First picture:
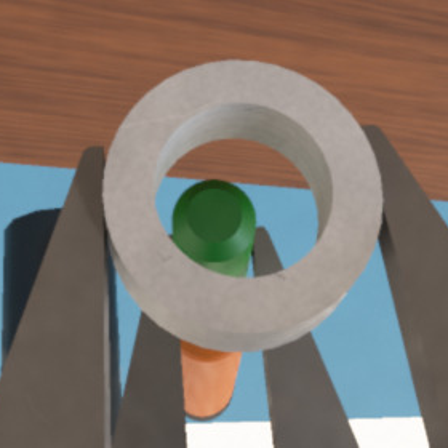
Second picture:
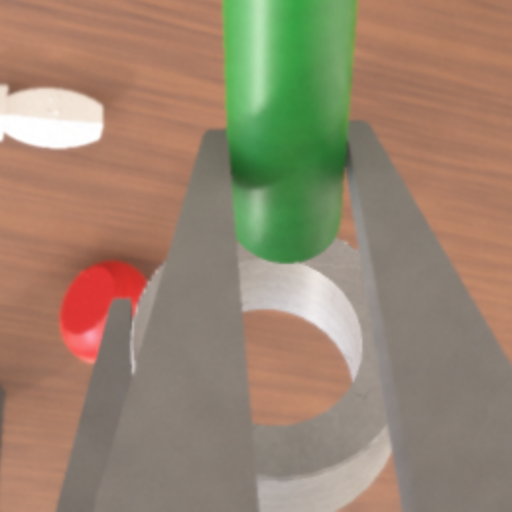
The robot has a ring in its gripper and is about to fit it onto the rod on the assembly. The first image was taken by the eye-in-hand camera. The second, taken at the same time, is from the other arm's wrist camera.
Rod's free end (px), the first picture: (214, 215)
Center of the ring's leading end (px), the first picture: (235, 216)
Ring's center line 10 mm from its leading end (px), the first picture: (243, 187)
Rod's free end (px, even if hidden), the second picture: (284, 226)
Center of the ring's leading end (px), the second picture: (271, 336)
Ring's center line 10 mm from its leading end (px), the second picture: (267, 384)
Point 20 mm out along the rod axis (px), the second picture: (282, 328)
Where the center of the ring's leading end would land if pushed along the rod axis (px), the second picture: (272, 267)
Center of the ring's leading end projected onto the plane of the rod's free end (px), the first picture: (231, 249)
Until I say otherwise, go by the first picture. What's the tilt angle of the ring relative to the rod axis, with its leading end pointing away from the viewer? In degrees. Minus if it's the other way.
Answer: 0
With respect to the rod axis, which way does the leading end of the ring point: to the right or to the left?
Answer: Left
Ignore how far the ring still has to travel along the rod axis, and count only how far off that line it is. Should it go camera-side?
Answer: No.
